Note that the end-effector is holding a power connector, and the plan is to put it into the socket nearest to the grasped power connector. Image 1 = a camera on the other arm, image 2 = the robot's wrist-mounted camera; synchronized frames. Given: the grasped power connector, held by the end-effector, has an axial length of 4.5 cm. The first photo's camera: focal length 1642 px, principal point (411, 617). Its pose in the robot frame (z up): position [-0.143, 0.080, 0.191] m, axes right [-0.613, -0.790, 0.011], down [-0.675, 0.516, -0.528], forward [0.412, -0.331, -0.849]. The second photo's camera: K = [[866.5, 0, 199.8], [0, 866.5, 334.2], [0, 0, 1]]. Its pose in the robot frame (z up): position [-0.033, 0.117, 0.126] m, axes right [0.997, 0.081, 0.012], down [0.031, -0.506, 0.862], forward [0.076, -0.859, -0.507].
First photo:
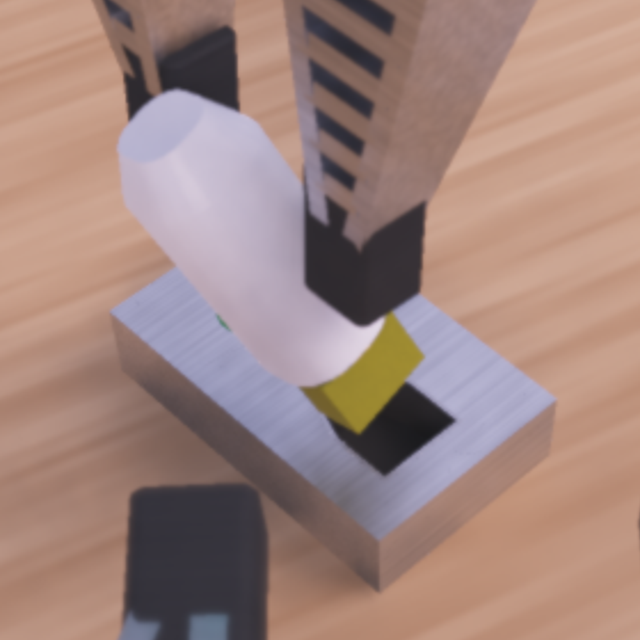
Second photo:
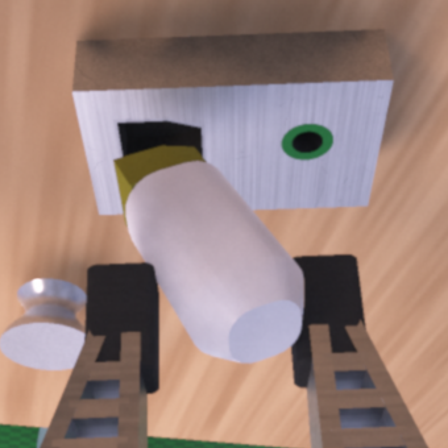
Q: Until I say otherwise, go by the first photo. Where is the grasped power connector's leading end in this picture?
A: (359, 379)
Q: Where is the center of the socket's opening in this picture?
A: (382, 417)
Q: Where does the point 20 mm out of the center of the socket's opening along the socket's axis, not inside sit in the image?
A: (381, 317)
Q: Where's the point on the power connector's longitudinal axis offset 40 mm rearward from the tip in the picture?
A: (187, 160)
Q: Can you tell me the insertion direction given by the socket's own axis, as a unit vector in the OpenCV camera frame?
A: [-0.01, 0.53, 0.85]
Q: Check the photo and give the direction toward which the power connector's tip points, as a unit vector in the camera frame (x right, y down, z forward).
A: [0.46, 0.51, 0.72]
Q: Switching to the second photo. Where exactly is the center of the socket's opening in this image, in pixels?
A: (161, 147)
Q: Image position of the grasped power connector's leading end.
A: (158, 180)
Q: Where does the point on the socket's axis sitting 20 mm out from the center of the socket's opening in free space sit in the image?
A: (160, 232)
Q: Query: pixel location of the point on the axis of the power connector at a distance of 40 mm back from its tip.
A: (249, 310)
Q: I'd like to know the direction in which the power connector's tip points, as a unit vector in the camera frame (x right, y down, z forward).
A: [-0.37, -0.60, 0.71]
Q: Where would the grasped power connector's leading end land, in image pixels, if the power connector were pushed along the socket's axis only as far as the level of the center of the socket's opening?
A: (158, 130)
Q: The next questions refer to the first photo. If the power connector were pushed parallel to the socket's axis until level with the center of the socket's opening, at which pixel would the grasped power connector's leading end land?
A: (360, 435)
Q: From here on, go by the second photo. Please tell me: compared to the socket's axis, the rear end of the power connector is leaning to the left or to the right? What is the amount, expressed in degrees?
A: Right, 20°
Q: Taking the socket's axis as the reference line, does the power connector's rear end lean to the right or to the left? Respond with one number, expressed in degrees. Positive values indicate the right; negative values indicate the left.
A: 20
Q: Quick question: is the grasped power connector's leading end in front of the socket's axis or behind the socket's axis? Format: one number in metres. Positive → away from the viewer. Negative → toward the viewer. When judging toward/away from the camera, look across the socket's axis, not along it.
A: -0.004
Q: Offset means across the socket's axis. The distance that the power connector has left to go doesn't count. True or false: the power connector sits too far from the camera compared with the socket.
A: False
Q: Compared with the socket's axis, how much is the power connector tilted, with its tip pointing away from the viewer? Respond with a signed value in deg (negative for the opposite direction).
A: 21
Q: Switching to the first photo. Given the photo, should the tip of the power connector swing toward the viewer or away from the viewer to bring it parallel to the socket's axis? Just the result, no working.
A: Away
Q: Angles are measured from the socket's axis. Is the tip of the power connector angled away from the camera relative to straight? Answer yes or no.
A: no
